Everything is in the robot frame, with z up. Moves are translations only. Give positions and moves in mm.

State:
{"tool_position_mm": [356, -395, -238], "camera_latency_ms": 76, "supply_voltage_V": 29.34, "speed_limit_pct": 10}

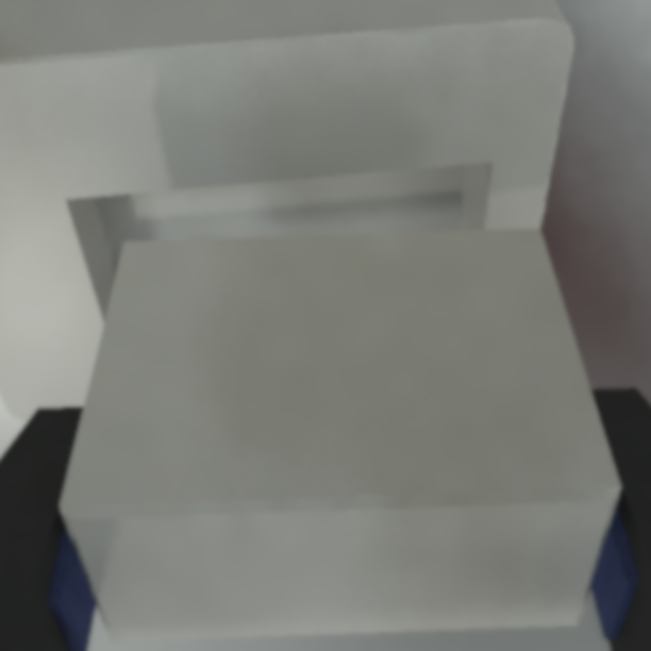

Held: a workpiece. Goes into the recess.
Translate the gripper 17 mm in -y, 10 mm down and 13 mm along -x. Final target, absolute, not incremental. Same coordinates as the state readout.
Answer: [343, -412, -248]
